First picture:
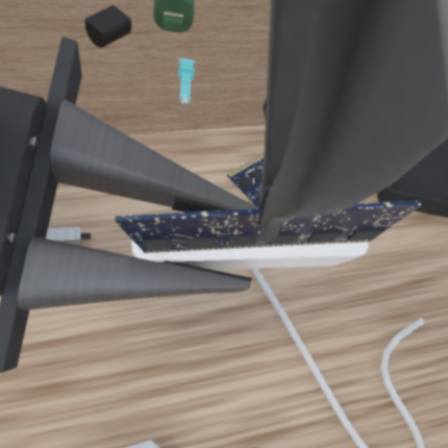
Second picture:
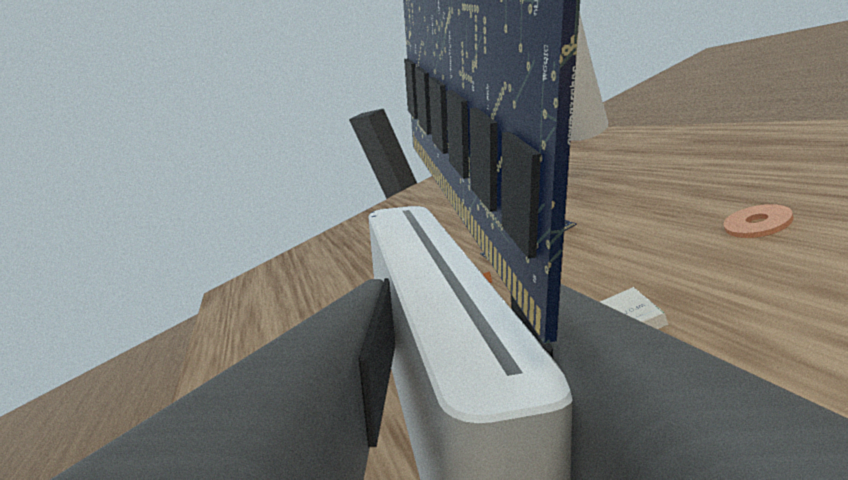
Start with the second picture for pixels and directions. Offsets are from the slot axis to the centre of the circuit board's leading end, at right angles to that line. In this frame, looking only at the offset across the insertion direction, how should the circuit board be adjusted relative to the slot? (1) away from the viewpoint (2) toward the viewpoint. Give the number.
1
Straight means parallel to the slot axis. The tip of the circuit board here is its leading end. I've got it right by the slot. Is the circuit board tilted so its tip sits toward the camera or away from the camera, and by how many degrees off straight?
Tip away from the camera, 8°
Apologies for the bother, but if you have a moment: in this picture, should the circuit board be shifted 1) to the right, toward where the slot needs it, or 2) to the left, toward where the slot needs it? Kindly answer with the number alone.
2
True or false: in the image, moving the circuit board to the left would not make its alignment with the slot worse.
True
